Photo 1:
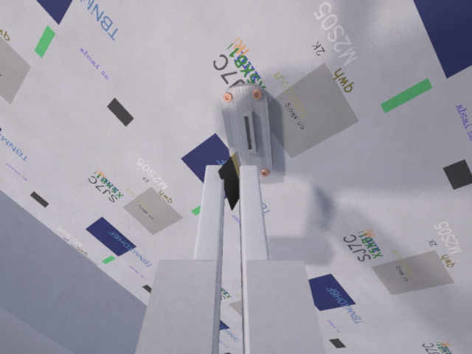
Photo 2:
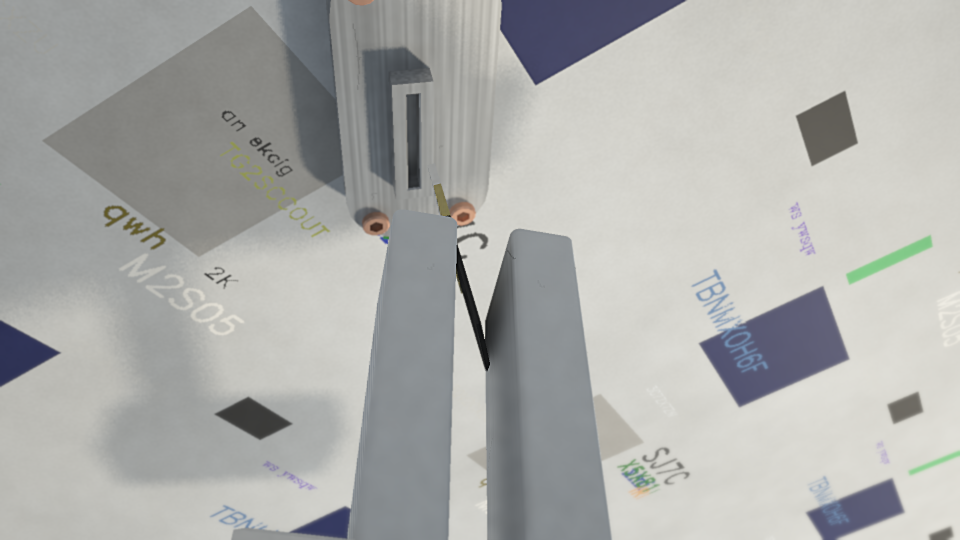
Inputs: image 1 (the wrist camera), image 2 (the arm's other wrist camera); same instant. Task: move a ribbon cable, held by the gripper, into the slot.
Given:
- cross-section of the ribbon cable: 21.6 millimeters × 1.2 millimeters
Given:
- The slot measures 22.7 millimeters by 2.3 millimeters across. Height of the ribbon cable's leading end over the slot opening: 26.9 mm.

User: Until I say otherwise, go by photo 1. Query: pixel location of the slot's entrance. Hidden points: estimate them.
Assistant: (248, 134)

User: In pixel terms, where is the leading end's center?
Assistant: (241, 167)

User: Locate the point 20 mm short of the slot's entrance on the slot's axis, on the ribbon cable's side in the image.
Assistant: (242, 147)

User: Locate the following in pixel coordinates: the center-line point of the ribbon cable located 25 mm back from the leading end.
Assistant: (227, 188)

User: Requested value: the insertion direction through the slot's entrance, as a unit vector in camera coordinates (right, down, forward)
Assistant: [0.22, -0.53, 0.82]

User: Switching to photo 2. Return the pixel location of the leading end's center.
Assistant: (441, 207)

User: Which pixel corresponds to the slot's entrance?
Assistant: (413, 144)

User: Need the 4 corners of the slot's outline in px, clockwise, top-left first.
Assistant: (406, 95), (419, 94), (420, 188), (408, 189)

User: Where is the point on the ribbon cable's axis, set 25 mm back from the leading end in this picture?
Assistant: (480, 340)

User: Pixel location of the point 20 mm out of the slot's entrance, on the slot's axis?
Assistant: (431, 219)

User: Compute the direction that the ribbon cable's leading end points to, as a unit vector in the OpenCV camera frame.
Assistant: [-0.25, -0.80, 0.54]

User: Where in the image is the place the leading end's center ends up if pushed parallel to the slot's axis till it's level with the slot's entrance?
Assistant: (414, 102)

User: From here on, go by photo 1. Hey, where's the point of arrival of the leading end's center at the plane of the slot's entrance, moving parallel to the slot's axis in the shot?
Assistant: (249, 147)

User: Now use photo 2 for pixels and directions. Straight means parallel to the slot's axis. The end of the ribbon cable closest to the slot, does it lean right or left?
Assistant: It leans left.

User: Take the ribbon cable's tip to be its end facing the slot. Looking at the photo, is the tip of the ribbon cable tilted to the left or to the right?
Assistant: To the left.

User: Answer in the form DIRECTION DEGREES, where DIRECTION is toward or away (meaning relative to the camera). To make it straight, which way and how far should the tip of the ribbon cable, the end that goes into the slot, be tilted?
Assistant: away 7.1

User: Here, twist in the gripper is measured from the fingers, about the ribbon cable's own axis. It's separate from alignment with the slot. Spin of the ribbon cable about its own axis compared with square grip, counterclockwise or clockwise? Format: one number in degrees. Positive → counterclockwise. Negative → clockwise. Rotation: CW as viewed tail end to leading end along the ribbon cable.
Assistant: 18.0

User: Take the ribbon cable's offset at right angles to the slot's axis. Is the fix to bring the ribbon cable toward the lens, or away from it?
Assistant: Away from the lens, 9.5 mm.

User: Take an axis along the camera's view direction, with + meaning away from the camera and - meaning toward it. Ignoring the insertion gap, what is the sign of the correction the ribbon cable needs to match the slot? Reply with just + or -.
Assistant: +

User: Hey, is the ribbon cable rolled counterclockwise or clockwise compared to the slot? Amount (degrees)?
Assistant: counterclockwise, 10.4°

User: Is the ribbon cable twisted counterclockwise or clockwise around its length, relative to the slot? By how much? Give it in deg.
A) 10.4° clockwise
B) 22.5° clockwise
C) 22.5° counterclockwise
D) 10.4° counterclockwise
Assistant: D

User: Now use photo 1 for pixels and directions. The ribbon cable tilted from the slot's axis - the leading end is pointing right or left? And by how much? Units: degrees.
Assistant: right, 5.9°

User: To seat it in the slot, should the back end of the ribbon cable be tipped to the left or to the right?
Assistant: right
